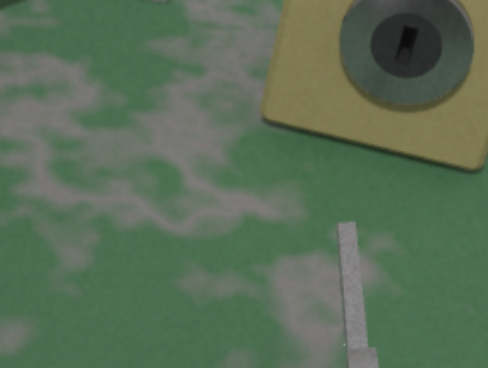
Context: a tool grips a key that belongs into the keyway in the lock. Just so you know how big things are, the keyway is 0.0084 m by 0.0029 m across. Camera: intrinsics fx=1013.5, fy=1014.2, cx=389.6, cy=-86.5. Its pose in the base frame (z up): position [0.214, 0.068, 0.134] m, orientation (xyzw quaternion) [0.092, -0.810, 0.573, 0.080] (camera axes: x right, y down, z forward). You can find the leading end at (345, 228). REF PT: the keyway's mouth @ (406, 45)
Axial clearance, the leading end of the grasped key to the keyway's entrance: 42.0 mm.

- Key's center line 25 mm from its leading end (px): (356, 354)
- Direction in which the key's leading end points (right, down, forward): [-0.10, -0.43, 0.90]
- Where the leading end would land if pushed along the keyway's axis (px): (366, 99)

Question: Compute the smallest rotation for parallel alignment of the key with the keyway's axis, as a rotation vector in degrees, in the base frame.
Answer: [4, 0, -10]

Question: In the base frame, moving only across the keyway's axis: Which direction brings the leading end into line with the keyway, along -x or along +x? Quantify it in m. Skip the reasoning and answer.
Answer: -x, 0.005 m

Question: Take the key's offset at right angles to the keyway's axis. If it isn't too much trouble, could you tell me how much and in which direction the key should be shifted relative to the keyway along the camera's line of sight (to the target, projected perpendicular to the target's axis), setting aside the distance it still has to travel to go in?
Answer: 13 mm toward the camera

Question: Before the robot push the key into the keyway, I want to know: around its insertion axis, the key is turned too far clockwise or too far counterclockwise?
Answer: Too far counterclockwise

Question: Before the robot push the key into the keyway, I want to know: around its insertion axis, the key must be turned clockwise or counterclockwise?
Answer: Clockwise

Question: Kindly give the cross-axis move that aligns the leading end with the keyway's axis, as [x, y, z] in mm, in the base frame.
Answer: [-4.9, 0.0, 13.8]

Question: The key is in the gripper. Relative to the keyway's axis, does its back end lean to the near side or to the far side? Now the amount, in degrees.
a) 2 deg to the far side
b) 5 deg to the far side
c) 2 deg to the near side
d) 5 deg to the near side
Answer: b

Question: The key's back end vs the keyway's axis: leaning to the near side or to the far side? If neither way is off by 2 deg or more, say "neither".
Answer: Far side

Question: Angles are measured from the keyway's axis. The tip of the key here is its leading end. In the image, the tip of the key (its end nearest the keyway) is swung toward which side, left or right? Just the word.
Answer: left

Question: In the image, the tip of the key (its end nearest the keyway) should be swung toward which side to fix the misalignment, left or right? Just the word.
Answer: right
